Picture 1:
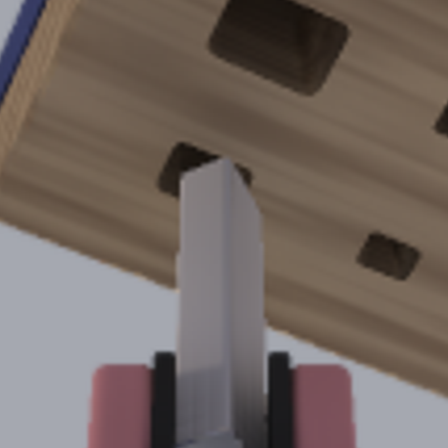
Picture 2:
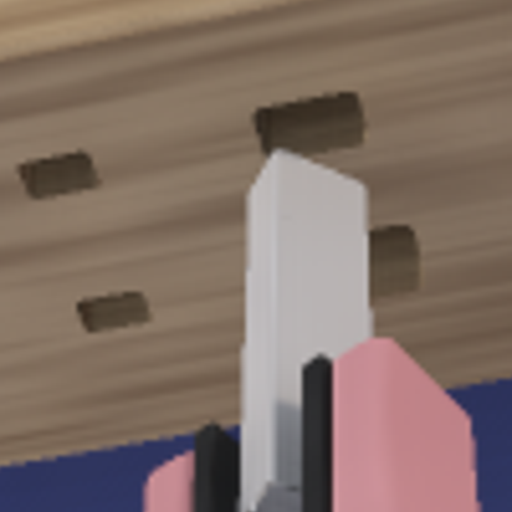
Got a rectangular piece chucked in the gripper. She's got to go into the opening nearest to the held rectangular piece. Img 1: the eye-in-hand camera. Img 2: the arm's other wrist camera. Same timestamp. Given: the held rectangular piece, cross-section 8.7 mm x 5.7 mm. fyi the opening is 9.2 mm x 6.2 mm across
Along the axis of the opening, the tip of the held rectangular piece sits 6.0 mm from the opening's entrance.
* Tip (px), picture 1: [221, 196]
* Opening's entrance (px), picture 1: [204, 180]
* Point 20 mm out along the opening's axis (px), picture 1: [214, 273]
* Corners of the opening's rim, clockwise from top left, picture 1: [177, 139], [256, 172], [230, 220], [152, 188]
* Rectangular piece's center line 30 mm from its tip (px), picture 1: [221, 385]
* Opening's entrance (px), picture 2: [311, 127]
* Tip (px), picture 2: [307, 190]
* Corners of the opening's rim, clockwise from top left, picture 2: [250, 110], [356, 89], [370, 144], [266, 163]
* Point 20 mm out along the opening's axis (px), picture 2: [320, 293]
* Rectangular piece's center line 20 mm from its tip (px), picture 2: [307, 337]
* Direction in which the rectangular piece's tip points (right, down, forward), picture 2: [0.00, -0.68, 0.74]
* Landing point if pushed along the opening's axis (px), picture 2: [304, 143]
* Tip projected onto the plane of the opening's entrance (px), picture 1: [218, 170]

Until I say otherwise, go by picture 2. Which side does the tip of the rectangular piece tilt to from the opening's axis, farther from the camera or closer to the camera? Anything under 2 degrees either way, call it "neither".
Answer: Farther

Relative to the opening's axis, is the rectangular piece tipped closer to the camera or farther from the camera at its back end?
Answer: Closer

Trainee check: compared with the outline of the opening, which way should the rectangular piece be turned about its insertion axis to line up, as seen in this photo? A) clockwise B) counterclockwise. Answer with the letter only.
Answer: B

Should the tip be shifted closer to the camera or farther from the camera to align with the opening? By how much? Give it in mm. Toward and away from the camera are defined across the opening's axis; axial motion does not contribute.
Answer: Closer, 1.7 mm

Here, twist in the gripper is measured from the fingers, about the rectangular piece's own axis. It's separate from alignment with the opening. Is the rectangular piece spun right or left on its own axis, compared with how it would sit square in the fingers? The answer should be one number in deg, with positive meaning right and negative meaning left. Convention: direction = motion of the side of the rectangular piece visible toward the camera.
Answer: -25

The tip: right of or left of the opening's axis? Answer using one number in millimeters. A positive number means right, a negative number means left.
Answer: -0.6

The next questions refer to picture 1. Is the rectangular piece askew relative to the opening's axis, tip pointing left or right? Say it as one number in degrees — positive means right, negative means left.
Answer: 4

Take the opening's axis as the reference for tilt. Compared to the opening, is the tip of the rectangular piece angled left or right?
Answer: Right.

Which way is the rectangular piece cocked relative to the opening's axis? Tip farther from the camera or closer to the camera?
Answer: Closer

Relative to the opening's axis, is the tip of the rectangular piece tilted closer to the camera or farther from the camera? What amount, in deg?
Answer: Closer, 7 degrees
